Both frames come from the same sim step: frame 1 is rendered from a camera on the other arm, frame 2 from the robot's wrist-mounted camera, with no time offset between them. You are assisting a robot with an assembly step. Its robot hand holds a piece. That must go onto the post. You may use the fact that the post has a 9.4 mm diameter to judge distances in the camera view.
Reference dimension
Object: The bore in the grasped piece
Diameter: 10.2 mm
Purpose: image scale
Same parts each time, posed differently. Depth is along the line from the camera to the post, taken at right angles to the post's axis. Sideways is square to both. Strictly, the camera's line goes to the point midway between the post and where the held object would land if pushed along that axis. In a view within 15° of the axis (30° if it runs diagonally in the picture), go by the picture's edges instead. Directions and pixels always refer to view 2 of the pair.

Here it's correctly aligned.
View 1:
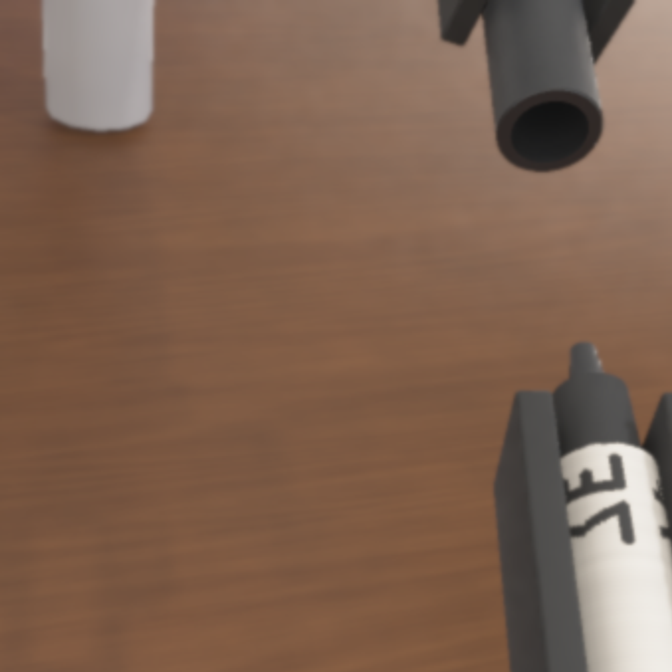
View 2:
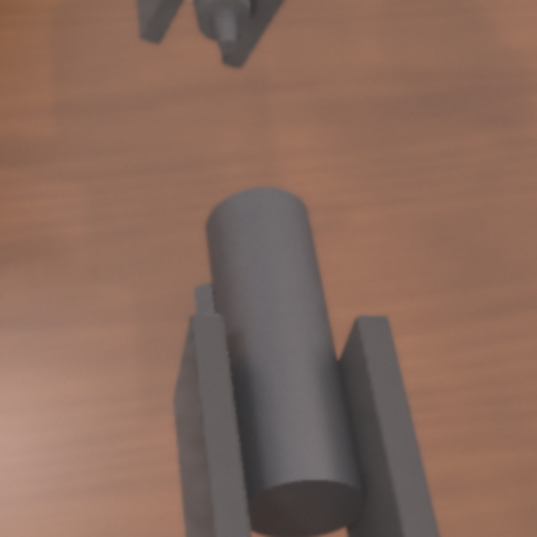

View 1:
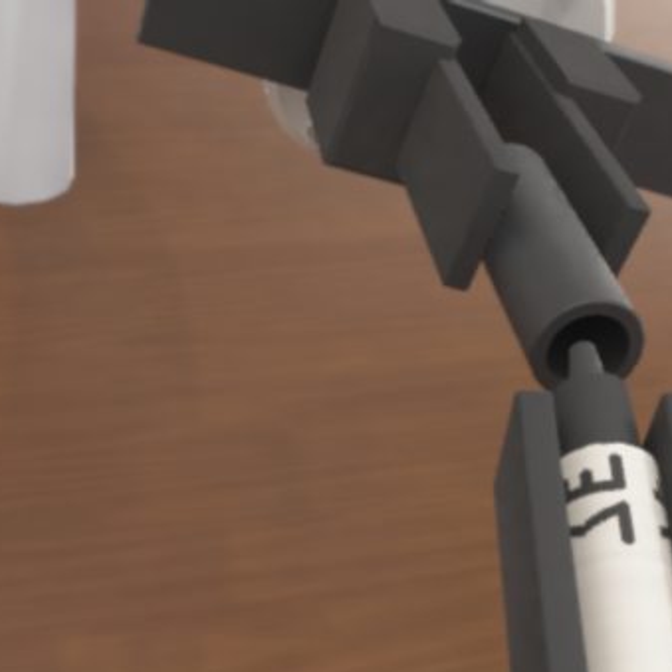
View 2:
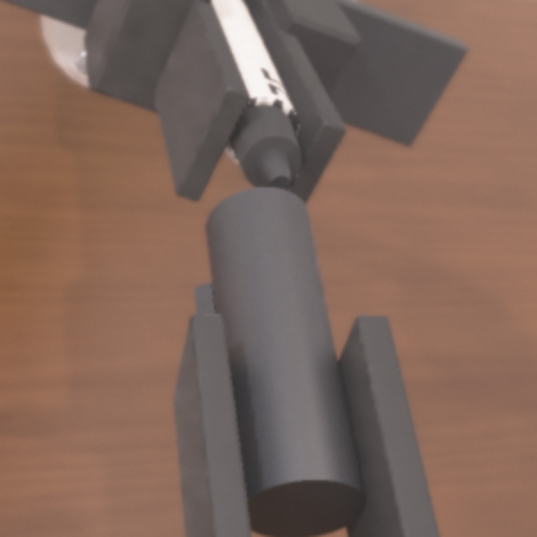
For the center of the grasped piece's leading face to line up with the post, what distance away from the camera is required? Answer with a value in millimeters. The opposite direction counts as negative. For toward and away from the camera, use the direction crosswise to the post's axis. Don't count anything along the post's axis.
-2.0
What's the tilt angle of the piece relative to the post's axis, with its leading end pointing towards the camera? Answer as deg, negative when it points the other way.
17
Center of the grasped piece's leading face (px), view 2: (256, 222)
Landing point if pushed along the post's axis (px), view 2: (252, 209)
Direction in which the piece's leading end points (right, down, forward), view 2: [0.00, -0.82, 0.58]

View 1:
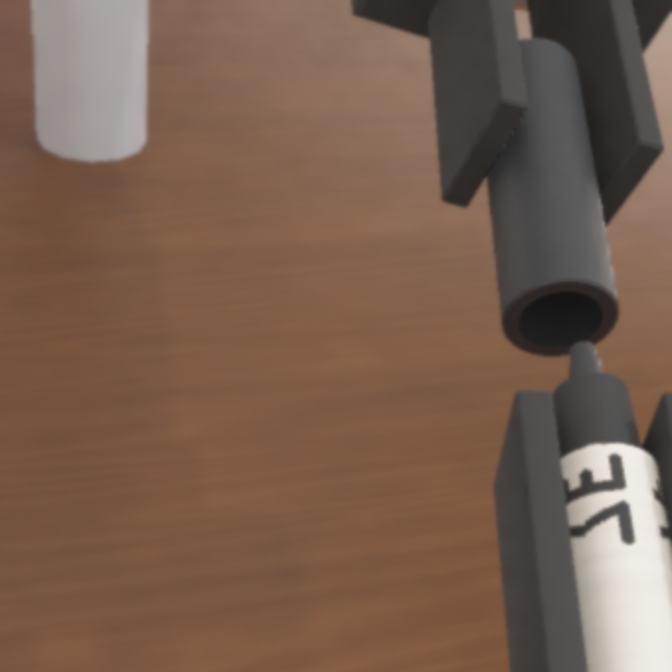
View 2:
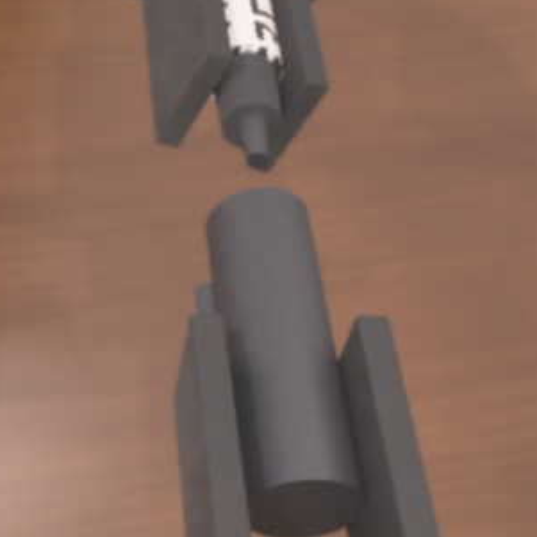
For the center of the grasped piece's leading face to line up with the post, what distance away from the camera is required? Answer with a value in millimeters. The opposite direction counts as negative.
-3.8
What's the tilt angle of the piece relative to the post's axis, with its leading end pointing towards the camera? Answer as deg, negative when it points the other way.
0
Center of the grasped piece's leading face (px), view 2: (256, 222)
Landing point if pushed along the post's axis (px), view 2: (249, 181)
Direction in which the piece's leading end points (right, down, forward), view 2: [0.00, -0.82, 0.58]

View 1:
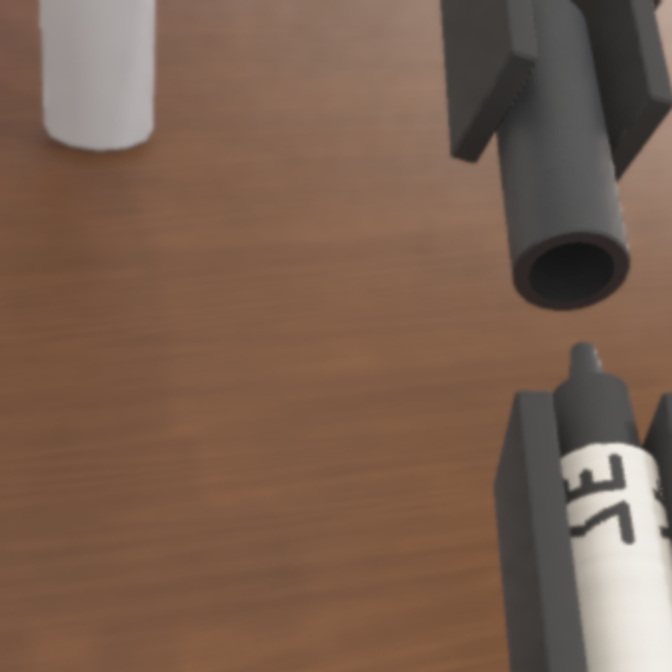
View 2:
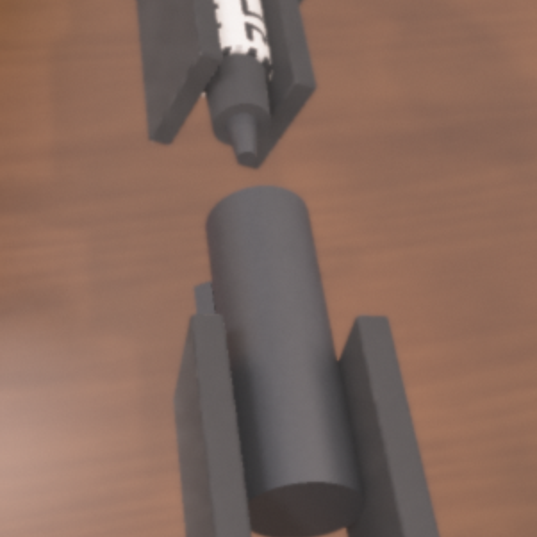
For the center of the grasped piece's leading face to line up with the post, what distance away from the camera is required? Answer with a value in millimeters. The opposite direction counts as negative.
0.1
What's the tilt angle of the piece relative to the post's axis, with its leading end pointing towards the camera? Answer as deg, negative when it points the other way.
0
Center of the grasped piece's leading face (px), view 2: (256, 220)
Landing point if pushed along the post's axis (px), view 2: (246, 158)
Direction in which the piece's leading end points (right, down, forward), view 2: [-0.01, -0.82, 0.57]
